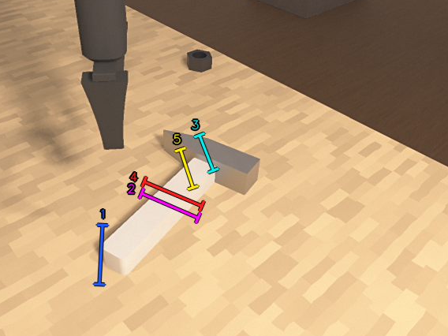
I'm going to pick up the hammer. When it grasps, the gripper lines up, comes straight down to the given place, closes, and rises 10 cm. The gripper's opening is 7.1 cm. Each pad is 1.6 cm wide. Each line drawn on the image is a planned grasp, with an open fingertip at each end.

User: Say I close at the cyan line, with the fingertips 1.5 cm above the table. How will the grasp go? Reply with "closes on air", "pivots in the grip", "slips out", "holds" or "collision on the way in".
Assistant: collision on the way in
